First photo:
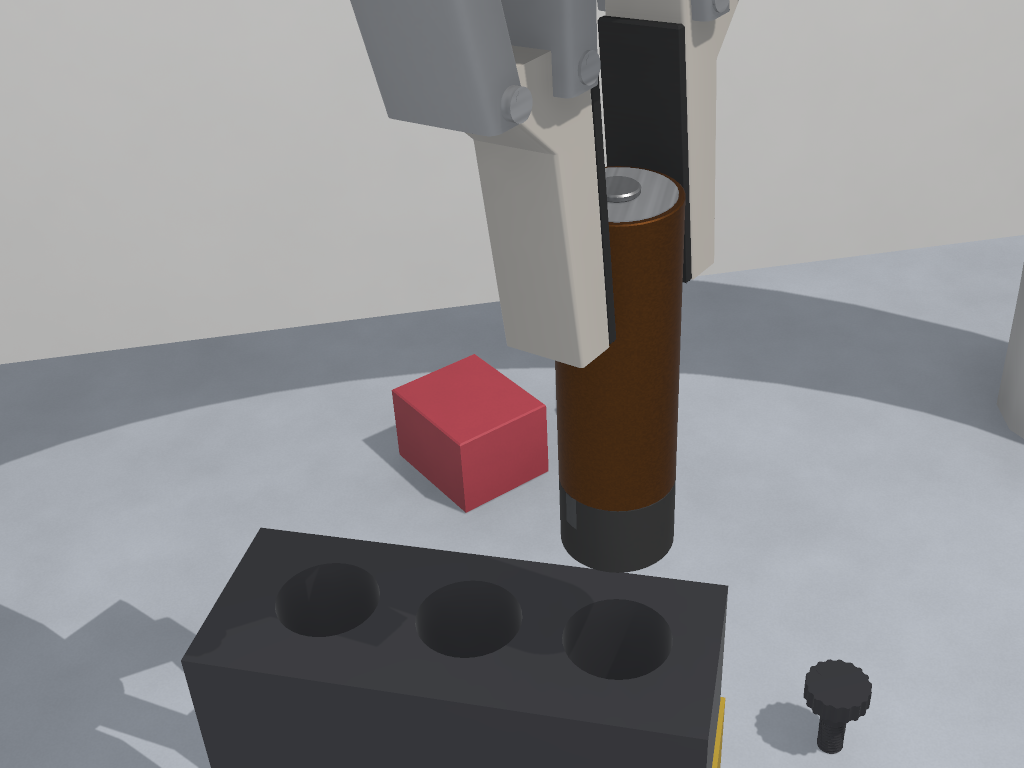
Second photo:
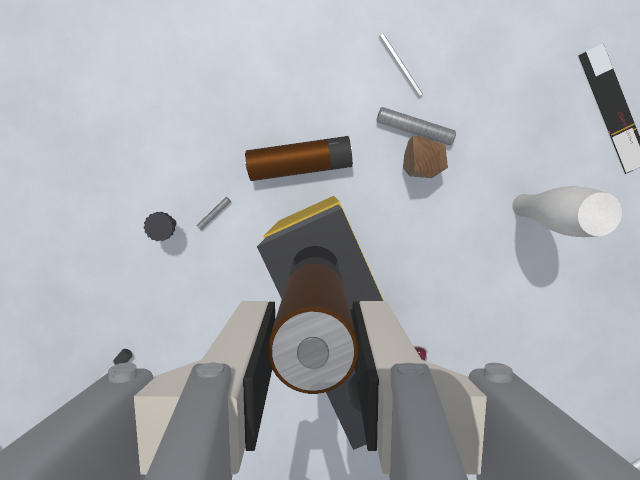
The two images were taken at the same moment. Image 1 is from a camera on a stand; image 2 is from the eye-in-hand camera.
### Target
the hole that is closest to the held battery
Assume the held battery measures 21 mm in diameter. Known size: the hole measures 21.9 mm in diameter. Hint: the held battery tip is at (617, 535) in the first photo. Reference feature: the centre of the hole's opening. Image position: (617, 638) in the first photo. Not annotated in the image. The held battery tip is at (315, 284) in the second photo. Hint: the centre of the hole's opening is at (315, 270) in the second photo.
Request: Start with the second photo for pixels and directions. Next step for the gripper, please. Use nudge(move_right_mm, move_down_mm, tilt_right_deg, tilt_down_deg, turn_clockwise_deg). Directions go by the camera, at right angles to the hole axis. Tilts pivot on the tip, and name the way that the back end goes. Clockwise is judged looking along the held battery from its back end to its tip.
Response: nudge(-0.2, 0.1, 0, 0, 0)
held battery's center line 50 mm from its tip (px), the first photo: (617, 304)
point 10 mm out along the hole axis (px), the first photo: (617, 601)
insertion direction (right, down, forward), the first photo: [0.05, 0.82, 0.56]
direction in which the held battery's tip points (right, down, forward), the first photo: [0.05, 0.82, 0.57]
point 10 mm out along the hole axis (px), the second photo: (315, 275)
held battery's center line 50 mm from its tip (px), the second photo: (313, 324)
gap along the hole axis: 2.72 cm
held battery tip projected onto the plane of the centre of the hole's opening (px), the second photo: (315, 270)
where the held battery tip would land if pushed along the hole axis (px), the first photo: (617, 638)
